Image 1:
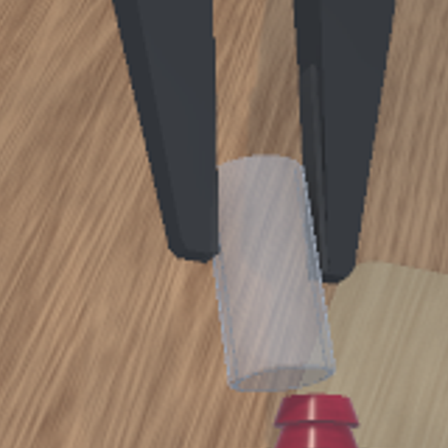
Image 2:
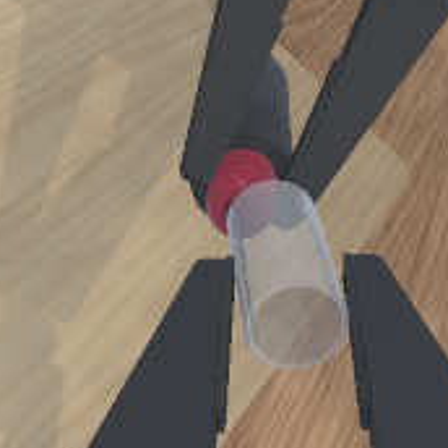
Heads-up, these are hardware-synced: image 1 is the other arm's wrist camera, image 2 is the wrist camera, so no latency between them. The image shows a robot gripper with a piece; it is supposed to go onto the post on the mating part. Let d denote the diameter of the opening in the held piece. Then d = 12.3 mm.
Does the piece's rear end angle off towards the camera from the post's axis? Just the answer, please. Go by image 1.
no

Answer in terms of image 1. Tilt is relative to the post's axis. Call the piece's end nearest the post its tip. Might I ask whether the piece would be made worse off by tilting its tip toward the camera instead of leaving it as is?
Yes

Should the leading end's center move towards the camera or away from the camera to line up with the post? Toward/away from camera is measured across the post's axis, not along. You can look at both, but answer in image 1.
away

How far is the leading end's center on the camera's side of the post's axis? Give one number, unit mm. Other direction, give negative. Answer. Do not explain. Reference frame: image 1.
2.2

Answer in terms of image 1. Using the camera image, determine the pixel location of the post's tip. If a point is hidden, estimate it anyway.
x=316, y=399

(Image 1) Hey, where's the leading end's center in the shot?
x=282, y=379

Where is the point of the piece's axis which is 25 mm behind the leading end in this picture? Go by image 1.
x=257, y=208

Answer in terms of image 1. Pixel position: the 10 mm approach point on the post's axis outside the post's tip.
x=316, y=327

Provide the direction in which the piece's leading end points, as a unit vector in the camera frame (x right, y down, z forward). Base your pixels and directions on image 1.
[0.15, 0.95, -0.28]

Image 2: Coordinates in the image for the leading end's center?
x=271, y=219

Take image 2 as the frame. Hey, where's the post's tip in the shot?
x=240, y=213

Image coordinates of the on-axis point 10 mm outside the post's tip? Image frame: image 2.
x=239, y=237

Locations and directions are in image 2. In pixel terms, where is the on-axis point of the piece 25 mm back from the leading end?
x=292, y=306

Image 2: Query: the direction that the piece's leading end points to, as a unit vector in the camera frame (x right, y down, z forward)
[-0.11, -0.43, 0.89]

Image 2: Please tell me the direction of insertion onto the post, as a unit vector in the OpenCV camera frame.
[-0.01, -0.33, 0.94]

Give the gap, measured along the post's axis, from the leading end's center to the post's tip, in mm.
2.3 mm

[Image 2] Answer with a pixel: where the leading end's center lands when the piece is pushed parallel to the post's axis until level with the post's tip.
x=271, y=214

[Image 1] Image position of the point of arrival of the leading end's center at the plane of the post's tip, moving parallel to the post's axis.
x=282, y=396
